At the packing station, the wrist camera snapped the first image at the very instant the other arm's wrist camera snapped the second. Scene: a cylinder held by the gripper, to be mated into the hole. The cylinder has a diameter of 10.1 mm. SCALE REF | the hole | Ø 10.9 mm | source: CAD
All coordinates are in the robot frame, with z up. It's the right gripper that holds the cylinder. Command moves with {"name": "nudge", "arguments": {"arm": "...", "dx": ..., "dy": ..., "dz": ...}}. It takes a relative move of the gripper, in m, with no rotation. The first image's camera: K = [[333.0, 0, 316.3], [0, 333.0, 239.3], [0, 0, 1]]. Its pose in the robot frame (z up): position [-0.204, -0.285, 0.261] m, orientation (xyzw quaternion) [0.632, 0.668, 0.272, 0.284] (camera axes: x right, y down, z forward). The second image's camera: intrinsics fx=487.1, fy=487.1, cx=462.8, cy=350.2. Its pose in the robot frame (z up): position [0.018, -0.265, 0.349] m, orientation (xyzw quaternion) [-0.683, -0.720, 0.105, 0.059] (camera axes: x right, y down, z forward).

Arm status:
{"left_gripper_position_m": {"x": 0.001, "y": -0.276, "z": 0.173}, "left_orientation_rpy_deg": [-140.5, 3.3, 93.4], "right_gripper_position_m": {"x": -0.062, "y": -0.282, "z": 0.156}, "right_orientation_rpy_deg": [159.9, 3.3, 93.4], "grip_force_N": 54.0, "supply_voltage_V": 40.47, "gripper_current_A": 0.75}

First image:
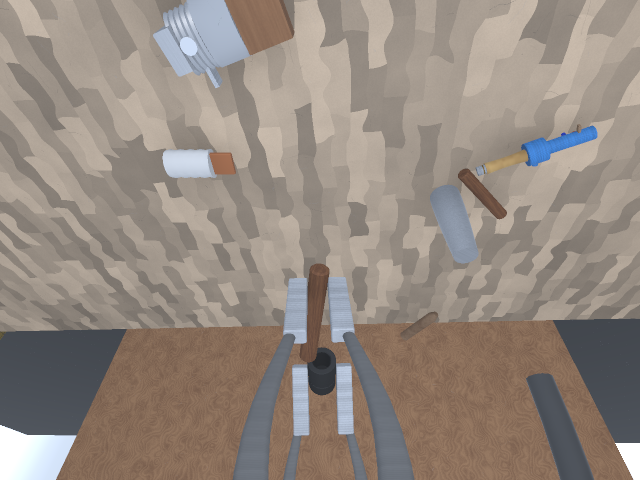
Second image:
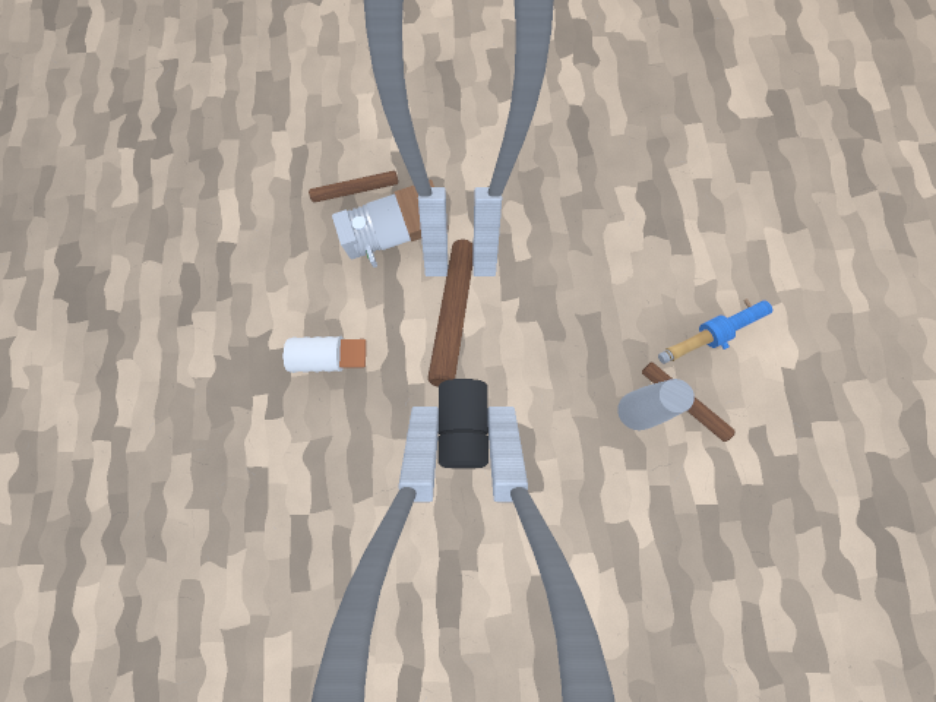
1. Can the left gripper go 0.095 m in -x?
{"name": "nudge", "arguments": {"arm": "left", "dx": -0.095, "dy": 0.000, "dz": 0.000}}
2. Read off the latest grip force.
54.0 N
